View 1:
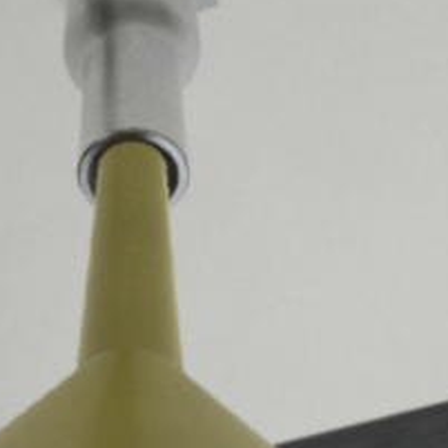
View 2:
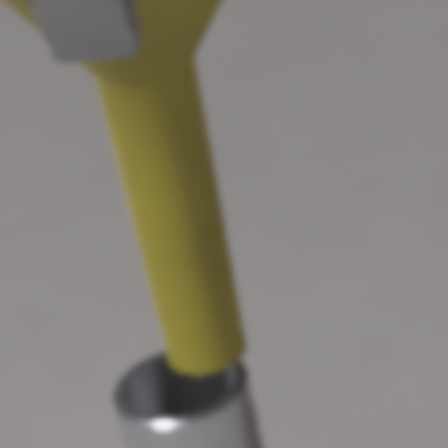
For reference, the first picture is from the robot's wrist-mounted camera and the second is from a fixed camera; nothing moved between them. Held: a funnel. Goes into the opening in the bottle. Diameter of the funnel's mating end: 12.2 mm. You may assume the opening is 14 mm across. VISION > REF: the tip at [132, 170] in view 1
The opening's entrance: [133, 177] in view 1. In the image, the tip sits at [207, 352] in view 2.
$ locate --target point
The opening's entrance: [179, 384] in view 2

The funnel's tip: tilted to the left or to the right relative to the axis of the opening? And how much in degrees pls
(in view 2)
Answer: 0.4° left
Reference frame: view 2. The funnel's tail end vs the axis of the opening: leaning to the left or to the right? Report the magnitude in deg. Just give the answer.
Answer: 0.4° right
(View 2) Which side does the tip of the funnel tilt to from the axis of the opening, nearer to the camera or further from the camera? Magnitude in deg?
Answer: 0.7° nearer
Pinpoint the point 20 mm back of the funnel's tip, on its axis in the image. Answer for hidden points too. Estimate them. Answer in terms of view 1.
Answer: [131, 260]
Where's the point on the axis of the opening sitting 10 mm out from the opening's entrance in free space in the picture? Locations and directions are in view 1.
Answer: [133, 218]
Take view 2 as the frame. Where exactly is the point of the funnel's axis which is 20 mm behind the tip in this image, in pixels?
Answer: [177, 214]
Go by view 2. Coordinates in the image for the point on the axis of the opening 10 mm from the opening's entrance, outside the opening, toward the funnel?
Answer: [164, 317]
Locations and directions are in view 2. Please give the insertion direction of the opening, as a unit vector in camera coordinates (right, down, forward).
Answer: [0.14, 0.78, 0.62]
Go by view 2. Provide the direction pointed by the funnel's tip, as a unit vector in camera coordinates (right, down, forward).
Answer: [0.13, 0.78, 0.61]
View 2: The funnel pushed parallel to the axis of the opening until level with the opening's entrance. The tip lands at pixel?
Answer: [213, 379]
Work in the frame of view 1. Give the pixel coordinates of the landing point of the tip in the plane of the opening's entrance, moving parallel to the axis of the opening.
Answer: [132, 153]
